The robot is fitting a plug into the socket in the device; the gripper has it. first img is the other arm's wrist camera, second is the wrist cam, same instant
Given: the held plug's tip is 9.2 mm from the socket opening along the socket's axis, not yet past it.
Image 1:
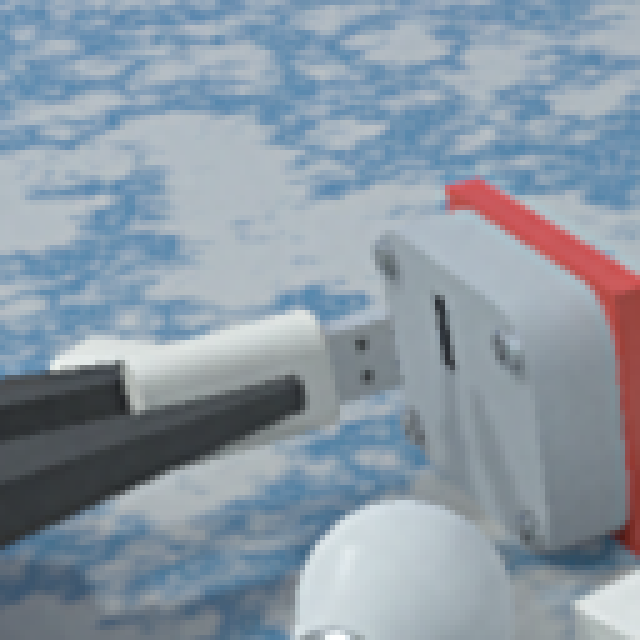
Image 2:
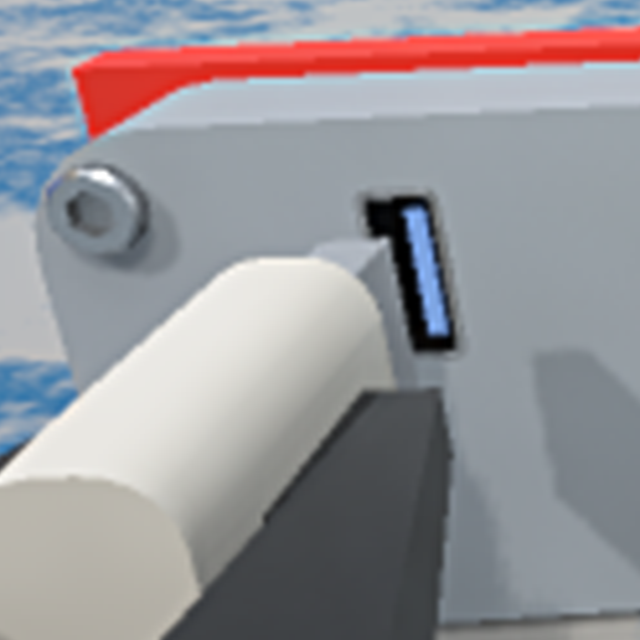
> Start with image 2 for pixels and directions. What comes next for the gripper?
It's lined up and straight, so push it straight in.
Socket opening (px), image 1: [444, 332]
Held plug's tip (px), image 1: [392, 347]
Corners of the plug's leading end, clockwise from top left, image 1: [380, 306], [391, 315], [403, 386], [392, 377]
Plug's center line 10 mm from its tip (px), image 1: [334, 363]
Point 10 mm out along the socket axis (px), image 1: [387, 348]
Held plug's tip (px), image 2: [373, 321]
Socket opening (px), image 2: [411, 276]
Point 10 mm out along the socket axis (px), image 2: [368, 326]
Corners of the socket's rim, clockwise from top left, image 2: [361, 198], [428, 195], [459, 351], [394, 355]
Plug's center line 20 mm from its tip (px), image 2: [267, 446]
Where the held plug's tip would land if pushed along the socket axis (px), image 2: [412, 276]
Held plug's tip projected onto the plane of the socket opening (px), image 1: [444, 332]
